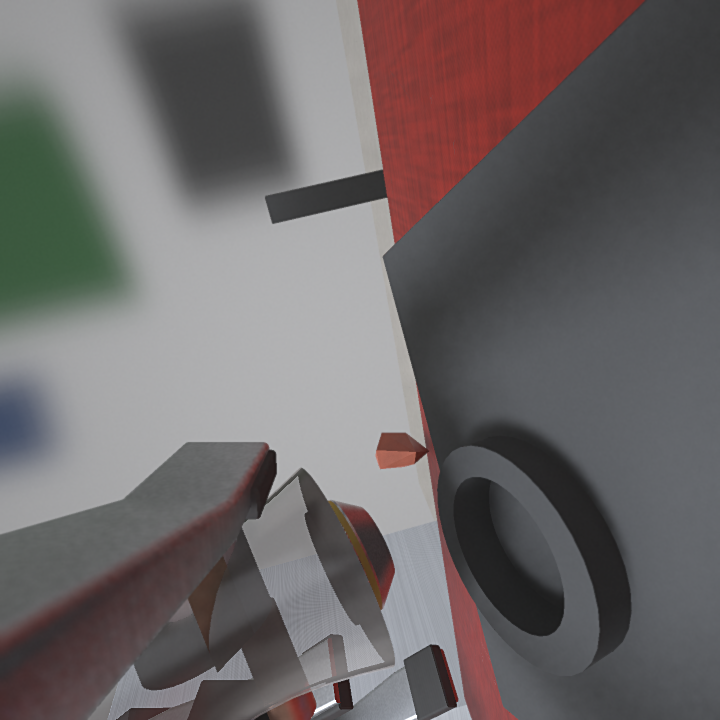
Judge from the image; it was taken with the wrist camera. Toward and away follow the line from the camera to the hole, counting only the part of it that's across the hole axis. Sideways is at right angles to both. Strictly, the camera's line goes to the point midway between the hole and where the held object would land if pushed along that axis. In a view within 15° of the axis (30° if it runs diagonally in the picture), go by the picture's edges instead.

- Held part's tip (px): (375, 540)
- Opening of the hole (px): (500, 552)
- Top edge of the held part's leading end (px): (358, 507)
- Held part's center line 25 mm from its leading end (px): (281, 594)
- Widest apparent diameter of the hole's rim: 177 px
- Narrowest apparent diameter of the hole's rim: 81 px
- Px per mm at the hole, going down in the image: 6.0
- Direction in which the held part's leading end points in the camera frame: [0.87, -0.35, 0.35]
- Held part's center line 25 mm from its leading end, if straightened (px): (277, 579)
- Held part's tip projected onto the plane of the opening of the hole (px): (417, 523)
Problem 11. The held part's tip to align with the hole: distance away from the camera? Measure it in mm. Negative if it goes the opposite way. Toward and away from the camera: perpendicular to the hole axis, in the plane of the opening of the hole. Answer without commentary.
-31
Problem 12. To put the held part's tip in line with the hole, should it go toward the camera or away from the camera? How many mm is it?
31 mm toward
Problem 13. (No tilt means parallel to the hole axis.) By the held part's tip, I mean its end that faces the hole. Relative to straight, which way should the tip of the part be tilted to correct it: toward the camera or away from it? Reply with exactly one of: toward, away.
away
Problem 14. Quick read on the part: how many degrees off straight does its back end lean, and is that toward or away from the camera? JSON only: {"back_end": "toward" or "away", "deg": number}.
{"back_end": "away", "deg": 6}
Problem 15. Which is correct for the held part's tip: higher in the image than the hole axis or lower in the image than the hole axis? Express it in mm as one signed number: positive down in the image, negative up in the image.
-12
